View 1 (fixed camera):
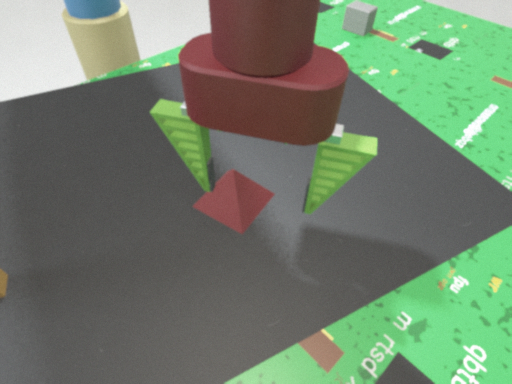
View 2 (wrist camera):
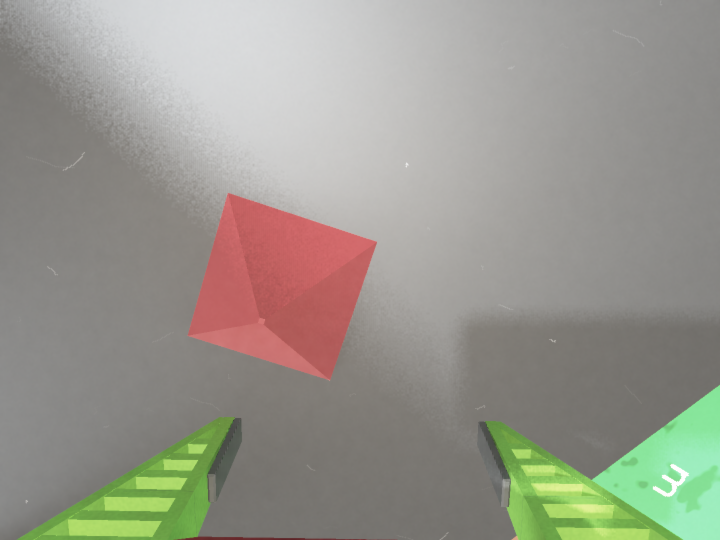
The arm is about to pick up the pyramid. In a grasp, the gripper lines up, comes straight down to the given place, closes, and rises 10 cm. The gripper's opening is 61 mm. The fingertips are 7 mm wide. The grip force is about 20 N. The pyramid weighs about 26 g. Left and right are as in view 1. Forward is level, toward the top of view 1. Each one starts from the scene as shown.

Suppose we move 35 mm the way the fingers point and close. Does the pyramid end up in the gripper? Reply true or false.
false

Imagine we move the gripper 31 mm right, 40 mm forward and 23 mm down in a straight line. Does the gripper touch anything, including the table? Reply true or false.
true

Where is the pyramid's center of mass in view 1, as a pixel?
(234, 192)
